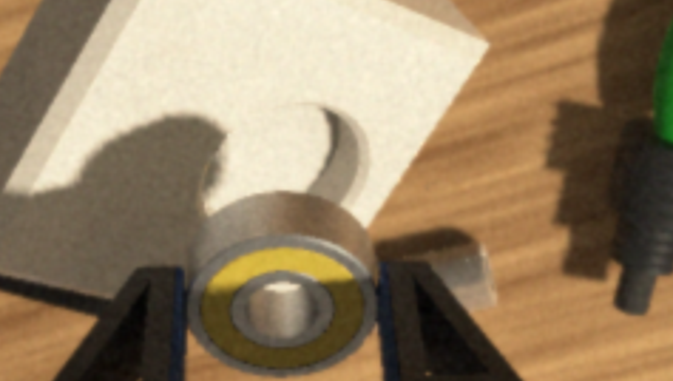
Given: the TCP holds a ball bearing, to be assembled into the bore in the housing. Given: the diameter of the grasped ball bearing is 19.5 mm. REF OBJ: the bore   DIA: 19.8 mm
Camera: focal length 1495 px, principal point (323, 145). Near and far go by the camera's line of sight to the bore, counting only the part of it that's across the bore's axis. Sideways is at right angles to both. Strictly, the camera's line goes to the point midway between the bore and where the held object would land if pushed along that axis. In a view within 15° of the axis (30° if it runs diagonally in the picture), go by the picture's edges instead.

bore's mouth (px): (285, 181)
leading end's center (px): (281, 264)
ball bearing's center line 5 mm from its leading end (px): (282, 297)
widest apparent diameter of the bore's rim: 168 px
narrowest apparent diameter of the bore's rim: 123 px
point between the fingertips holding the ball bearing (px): (282, 294)
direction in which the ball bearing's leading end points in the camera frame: [-0.04, -0.60, 0.80]
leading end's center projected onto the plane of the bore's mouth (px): (217, 157)

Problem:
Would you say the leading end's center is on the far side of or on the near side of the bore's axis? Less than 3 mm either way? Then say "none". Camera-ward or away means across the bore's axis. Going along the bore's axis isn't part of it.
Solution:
near side

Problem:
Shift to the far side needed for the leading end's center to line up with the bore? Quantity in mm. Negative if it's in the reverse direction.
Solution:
9

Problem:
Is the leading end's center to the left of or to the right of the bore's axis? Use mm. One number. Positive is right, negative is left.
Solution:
-5
